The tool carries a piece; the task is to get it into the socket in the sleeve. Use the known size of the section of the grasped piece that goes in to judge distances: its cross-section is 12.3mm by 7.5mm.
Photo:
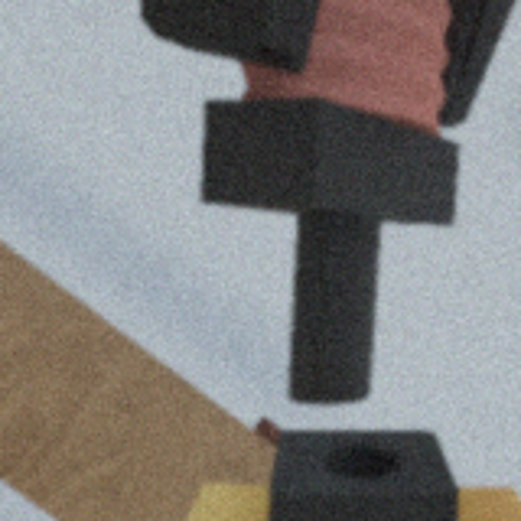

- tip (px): (329, 397)
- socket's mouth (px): (360, 458)
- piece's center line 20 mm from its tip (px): (341, 209)
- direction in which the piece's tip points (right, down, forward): [-0.06, 0.99, 0.12]
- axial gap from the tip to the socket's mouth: 7 mm
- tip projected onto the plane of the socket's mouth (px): (329, 457)
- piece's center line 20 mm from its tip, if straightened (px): (331, 208)
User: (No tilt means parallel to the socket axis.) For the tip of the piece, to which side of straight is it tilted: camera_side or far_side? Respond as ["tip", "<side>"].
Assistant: ["tip", "camera_side"]
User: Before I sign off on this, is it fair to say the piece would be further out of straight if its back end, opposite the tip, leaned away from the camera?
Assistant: Yes
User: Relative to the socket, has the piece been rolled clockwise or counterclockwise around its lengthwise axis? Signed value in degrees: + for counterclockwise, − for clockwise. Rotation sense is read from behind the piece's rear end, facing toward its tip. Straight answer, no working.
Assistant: -31
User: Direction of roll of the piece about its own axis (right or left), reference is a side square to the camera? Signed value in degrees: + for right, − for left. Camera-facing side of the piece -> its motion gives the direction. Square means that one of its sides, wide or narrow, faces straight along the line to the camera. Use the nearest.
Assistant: -30
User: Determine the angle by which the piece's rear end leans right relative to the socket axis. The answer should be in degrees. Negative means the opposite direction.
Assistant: 3
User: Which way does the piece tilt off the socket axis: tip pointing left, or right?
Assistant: left
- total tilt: 5°
